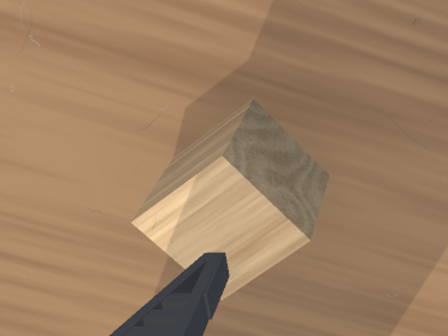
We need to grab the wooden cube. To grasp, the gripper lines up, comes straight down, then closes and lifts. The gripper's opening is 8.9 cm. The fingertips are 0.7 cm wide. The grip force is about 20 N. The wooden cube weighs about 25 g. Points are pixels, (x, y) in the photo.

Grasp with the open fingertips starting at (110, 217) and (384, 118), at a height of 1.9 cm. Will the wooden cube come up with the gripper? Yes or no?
Yes
